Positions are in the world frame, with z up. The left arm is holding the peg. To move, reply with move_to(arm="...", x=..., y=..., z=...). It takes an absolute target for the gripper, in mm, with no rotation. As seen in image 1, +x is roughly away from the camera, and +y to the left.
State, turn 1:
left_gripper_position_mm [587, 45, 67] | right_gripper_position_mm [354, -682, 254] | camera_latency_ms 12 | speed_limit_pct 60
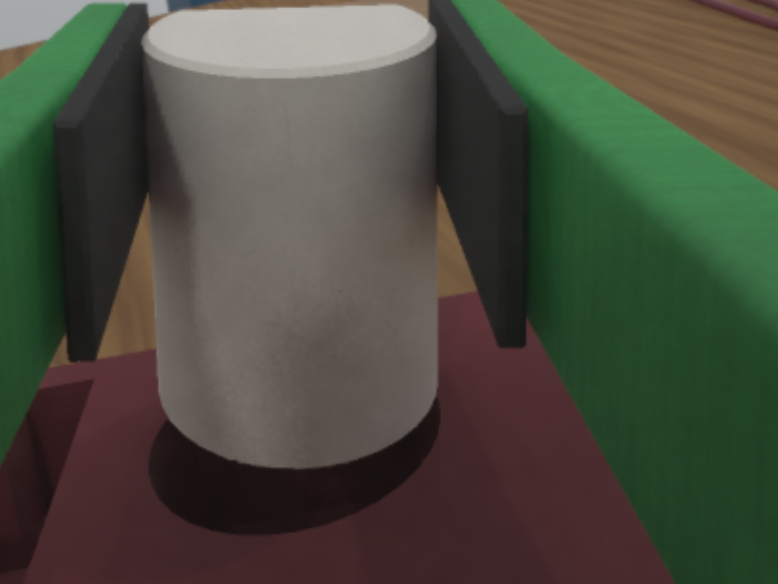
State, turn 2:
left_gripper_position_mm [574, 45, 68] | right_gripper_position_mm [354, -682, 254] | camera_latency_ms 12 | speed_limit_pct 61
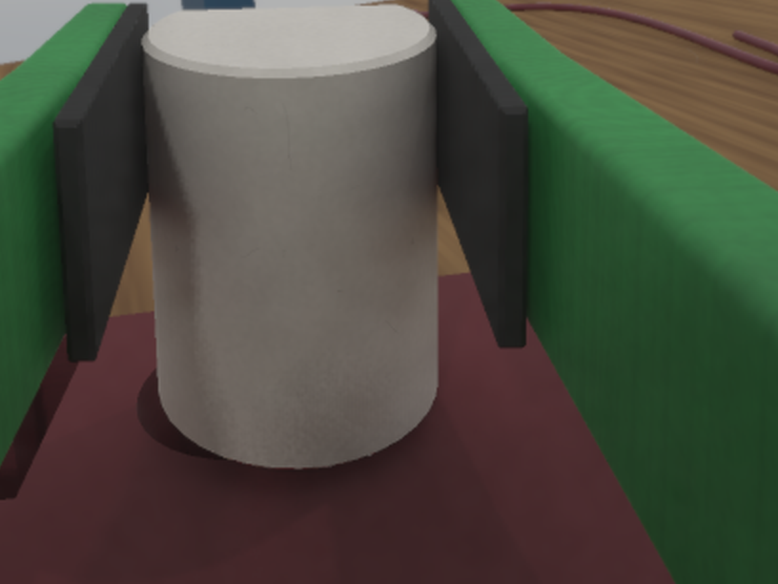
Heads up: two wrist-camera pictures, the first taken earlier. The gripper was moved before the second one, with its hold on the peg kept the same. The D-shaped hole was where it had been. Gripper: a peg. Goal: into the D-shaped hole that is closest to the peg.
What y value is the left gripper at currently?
45 mm

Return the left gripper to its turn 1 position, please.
move_to(arm="left", x=587, y=45, z=67)

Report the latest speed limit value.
61%
